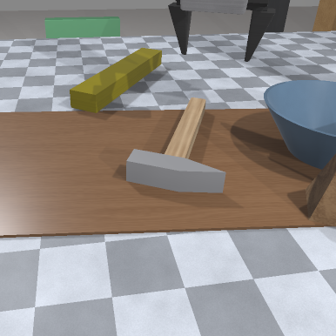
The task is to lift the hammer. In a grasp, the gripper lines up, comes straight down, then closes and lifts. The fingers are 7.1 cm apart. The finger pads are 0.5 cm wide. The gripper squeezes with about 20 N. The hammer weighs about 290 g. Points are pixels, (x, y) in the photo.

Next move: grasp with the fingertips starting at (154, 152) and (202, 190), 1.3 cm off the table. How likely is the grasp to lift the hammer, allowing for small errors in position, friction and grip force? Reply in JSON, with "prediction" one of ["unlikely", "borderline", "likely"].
{"prediction": "borderline"}
